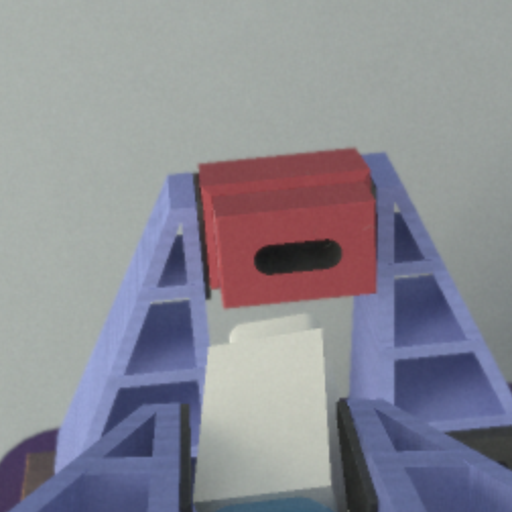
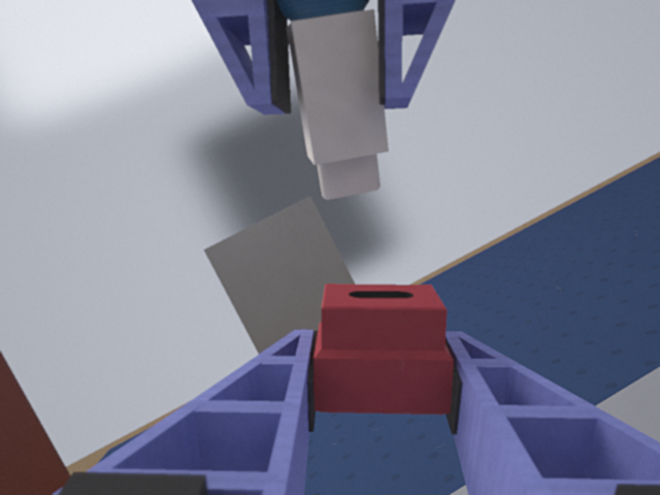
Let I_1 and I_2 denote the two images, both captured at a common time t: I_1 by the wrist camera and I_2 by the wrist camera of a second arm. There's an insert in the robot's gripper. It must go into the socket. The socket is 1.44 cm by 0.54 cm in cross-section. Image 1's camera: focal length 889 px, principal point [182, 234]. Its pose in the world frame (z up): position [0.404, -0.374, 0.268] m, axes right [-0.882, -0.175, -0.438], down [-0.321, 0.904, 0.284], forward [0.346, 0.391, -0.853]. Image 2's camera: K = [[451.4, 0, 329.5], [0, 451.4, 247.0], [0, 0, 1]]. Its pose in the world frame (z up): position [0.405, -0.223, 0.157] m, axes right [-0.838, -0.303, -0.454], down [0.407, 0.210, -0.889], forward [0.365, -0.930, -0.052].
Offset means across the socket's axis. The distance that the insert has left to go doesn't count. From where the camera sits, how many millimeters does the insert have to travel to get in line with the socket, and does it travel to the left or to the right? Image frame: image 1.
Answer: 6 mm, to the right

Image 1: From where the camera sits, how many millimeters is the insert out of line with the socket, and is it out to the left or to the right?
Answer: 6 mm, to the left

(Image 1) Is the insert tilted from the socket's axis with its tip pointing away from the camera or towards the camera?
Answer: towards

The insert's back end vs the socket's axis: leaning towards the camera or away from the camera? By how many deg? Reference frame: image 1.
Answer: away, 7.9 degrees

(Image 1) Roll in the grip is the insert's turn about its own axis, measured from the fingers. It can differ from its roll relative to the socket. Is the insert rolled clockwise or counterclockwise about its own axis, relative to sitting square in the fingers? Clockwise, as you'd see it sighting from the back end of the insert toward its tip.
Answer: counterclockwise

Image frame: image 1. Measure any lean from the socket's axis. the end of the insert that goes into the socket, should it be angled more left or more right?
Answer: left

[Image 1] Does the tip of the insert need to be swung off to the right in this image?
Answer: No.

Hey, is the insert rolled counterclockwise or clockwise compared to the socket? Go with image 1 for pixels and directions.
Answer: counterclockwise

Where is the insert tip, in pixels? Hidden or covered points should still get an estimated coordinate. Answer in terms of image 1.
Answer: [274, 328]

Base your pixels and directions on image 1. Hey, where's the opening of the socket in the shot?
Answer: [298, 257]

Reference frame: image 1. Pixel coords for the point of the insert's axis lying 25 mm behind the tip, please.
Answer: [273, 468]

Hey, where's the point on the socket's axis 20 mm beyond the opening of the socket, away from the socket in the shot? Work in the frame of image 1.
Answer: [319, 316]

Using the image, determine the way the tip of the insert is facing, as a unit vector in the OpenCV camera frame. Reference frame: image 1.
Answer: [0.09, -0.56, 0.83]

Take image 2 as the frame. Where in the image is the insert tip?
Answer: [351, 193]

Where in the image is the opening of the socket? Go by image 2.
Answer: [380, 294]

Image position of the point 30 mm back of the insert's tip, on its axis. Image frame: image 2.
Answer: [330, 39]

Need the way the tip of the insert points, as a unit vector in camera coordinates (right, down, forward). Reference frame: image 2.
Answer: [0.15, 0.92, 0.37]

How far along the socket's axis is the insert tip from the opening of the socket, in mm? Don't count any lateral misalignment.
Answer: 22 mm

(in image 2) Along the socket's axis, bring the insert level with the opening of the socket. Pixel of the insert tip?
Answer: [350, 293]

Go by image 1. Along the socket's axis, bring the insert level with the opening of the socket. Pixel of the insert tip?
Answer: [257, 259]

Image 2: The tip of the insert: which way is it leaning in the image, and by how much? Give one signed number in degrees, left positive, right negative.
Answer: -7.7°
